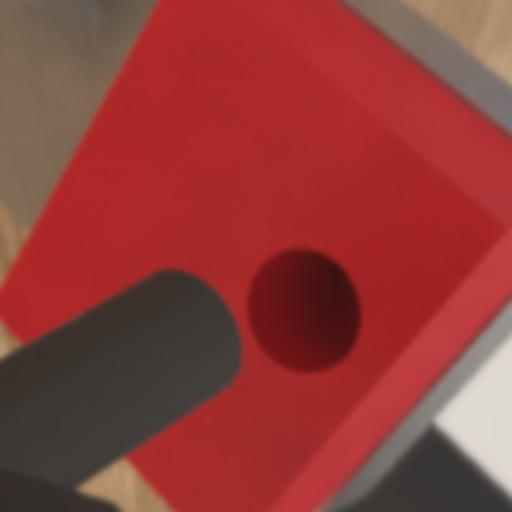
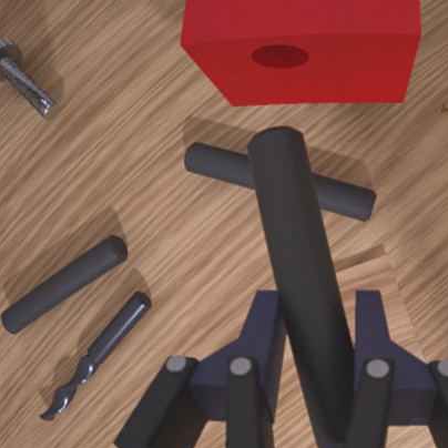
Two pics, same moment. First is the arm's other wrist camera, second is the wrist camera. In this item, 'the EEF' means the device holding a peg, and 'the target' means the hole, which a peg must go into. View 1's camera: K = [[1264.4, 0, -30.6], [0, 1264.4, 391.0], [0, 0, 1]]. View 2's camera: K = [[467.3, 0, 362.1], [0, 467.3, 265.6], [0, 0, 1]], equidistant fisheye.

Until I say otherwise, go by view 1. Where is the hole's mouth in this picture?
(302, 311)
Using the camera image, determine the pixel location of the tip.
(197, 326)
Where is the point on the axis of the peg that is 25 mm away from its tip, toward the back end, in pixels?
(50, 415)
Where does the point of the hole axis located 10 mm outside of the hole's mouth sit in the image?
(260, 325)
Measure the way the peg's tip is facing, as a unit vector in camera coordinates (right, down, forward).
[0.73, -0.41, 0.55]
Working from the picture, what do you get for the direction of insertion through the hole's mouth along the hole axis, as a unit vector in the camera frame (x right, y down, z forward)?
[0.70, -0.21, 0.69]
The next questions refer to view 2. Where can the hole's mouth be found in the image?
(280, 57)
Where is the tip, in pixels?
(273, 134)
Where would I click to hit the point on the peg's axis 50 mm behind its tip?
(313, 313)
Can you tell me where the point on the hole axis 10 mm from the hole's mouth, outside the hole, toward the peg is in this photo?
(278, 89)
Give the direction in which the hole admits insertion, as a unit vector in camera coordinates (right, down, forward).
[0.00, -1.00, -0.02]
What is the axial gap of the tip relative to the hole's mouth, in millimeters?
23 mm
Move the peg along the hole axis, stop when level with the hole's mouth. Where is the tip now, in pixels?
(277, 59)
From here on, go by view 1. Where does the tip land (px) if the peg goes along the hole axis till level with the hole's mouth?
(297, 295)
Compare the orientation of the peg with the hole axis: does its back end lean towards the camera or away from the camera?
Away
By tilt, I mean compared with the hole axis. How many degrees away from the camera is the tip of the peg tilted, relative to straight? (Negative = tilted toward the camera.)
-10°
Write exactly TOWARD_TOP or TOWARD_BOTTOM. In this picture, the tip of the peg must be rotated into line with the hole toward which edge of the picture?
TOWARD_BOTTOM
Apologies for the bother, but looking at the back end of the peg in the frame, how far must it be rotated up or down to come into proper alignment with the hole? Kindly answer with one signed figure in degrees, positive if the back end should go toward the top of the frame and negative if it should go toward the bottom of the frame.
+10°
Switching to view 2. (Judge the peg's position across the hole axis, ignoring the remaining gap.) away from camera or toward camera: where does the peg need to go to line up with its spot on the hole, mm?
toward camera, 2 mm
